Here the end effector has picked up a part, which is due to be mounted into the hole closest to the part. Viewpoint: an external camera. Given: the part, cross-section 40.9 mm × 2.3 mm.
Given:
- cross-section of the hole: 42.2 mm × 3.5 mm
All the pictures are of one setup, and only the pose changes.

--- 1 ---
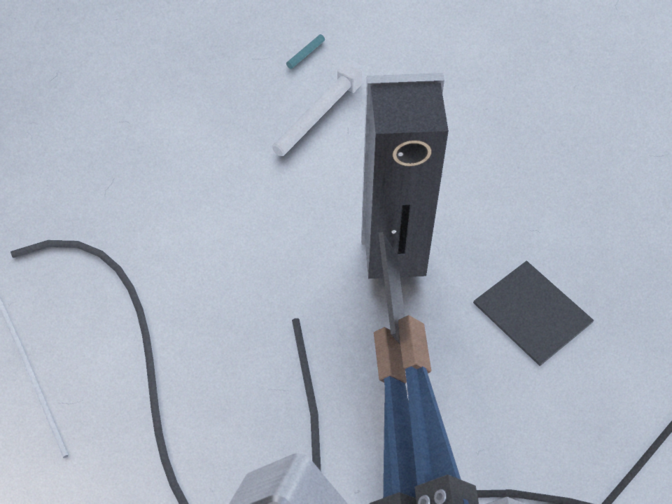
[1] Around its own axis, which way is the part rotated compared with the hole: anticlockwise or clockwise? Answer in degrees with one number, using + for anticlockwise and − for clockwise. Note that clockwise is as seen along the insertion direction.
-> 14
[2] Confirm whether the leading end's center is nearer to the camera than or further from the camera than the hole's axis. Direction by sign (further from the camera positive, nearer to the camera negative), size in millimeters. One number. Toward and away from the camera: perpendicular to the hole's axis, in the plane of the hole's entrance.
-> -2.3
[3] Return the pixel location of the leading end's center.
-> (388, 244)

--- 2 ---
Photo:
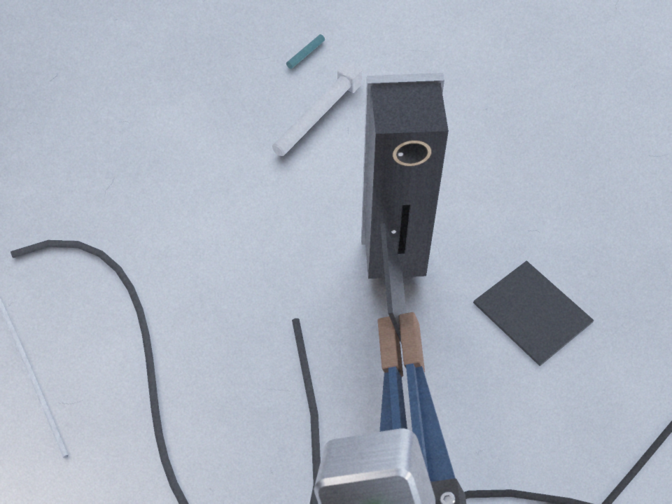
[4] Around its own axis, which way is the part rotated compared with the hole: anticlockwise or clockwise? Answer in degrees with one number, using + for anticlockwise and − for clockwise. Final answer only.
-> 15
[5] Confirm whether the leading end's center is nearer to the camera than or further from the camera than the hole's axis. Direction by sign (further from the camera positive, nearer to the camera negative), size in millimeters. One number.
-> 0.4
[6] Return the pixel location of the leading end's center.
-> (391, 246)

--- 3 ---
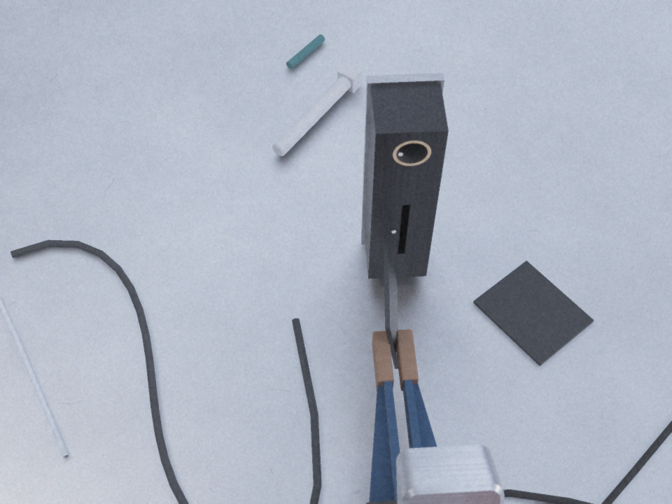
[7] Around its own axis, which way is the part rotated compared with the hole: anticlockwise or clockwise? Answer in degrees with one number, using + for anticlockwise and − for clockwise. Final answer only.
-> 9
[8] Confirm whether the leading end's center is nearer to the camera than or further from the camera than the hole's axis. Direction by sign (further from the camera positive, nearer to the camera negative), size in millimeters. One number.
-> 8.7
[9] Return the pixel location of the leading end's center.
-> (390, 261)

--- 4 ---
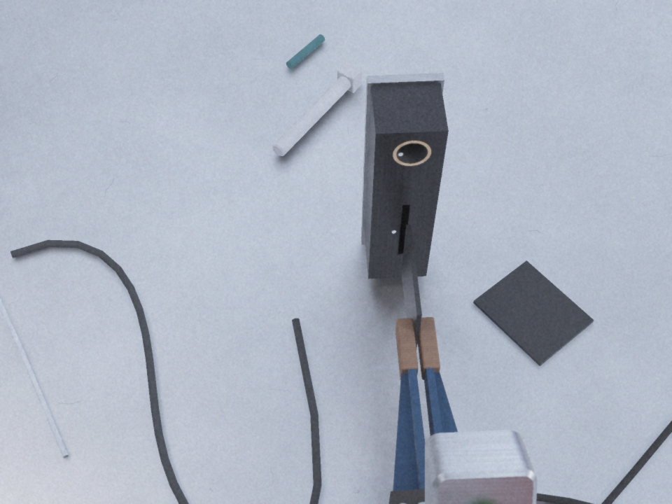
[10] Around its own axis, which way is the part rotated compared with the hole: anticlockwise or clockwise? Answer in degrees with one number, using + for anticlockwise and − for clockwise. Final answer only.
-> 0
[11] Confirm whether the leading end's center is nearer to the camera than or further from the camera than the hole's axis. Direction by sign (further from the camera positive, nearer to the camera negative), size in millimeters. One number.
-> 0.0
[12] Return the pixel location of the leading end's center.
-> (405, 248)

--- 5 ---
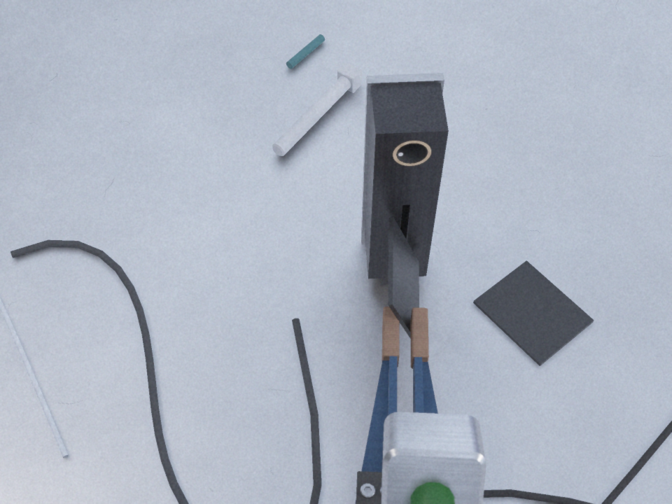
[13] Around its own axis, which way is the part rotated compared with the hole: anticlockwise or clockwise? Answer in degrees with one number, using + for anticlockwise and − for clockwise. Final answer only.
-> 22
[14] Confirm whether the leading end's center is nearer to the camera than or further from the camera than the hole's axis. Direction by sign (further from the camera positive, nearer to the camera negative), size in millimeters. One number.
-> 3.5
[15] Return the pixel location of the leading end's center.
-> (404, 240)

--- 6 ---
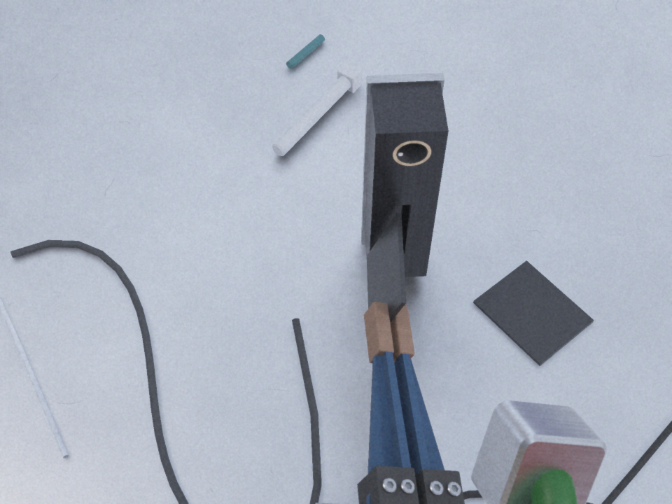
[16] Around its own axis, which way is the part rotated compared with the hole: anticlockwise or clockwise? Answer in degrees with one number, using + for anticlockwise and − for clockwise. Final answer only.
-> -19
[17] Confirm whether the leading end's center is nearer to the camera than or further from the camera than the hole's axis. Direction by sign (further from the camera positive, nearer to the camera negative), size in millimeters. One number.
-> -1.9
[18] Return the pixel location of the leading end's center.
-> (383, 235)

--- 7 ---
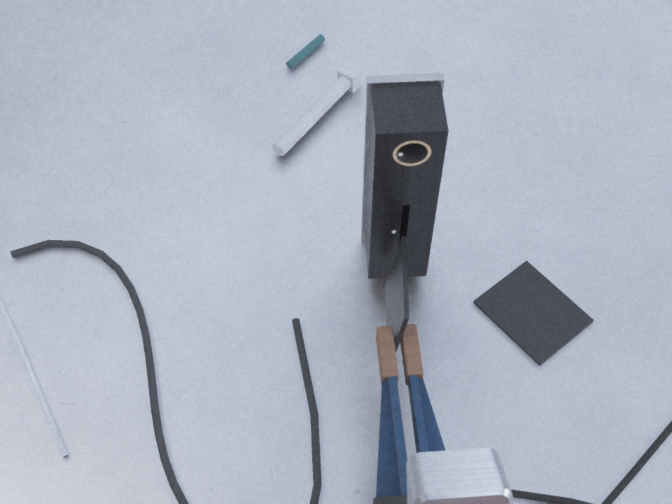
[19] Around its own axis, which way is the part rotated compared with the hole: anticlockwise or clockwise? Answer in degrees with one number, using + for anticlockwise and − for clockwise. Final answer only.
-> -9
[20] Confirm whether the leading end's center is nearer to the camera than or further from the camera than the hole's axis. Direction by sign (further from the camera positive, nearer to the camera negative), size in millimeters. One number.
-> 15.7
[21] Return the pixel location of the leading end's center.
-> (395, 261)

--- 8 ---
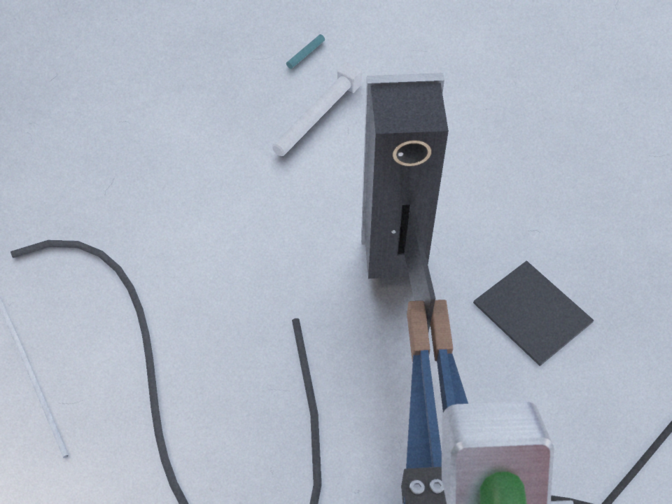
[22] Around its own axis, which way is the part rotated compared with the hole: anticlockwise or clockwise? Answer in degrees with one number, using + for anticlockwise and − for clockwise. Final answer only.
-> 0
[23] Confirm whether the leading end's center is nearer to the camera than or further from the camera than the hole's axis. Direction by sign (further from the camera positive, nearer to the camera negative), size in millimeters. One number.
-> -2.1
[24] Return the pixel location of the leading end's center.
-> (409, 232)
